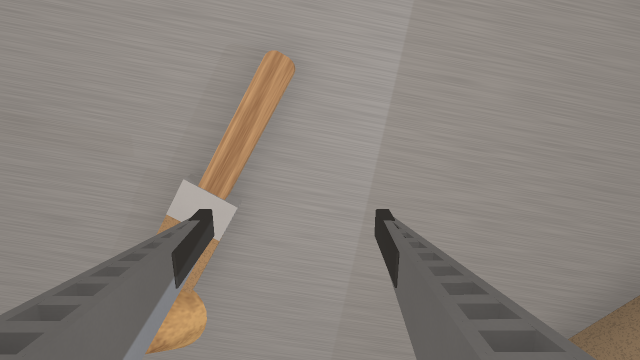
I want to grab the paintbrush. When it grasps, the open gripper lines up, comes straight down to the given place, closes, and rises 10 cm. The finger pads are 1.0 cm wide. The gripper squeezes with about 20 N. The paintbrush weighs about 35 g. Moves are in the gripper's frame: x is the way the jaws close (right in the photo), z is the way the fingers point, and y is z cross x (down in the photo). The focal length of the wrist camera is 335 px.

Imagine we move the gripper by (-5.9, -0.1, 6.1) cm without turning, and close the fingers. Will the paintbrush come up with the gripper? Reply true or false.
true
